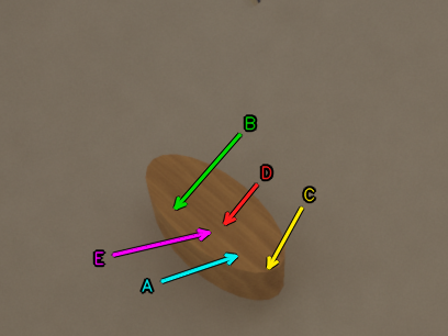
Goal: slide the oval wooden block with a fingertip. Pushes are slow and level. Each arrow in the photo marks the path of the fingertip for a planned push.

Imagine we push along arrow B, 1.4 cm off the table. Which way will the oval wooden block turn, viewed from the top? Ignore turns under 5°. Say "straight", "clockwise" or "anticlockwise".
anticlockwise
